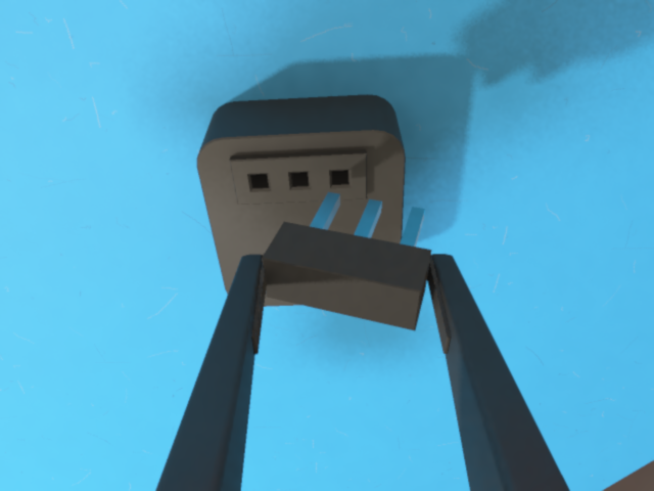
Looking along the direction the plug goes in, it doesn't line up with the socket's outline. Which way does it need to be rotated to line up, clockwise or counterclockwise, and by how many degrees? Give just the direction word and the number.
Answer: counterclockwise 3
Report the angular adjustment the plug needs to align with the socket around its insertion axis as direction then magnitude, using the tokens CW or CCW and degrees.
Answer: CCW 3
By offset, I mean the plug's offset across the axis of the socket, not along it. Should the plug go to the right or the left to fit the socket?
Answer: It should go to the left.
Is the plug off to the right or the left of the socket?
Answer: It's off to the right.
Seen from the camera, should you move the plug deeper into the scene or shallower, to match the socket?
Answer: Shallower
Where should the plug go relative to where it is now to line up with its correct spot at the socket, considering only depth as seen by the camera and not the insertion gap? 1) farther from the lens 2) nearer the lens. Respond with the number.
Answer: 2
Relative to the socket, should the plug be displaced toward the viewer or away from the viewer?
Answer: Toward the viewer
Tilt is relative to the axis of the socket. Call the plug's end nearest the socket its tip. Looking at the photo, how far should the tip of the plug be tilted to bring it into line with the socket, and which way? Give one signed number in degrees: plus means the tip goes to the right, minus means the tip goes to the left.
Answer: -18°
